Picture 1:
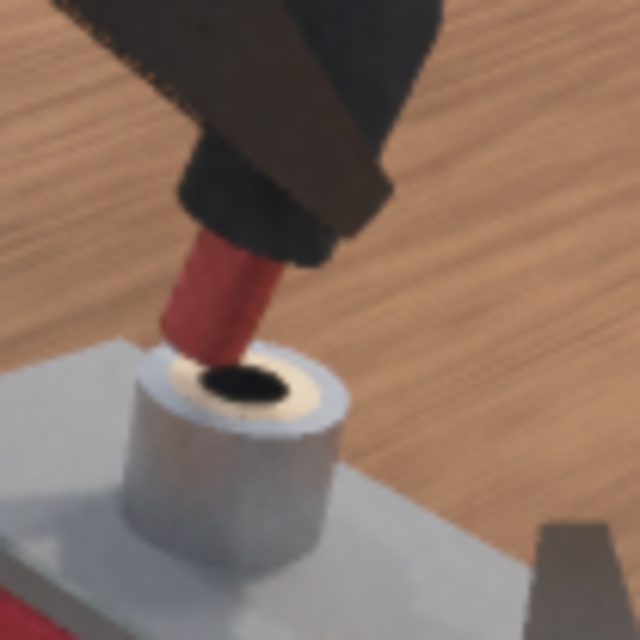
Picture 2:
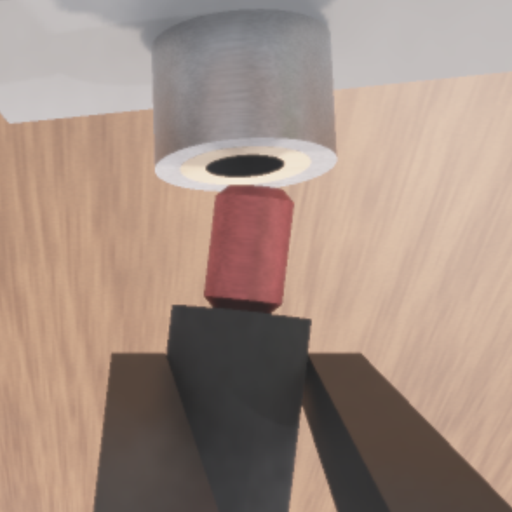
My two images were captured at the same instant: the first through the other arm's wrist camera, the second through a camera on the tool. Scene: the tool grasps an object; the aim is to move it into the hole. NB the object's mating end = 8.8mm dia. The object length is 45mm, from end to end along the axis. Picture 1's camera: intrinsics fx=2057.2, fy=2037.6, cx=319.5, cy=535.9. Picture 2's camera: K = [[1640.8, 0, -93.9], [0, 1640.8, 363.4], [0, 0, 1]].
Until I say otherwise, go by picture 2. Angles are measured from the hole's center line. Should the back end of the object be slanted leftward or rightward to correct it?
It should be slanted rightward.

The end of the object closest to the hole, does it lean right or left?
It leans right.

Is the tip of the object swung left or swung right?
It's swung right.

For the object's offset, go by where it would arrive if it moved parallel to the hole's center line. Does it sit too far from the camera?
No.

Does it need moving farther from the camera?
Yes.

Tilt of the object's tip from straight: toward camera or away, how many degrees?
Toward, 11°

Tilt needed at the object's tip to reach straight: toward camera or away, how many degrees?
Away, 11°

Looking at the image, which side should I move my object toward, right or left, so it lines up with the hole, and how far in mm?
Left, 1.1 mm

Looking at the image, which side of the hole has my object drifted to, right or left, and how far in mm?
Right, 1.1 mm
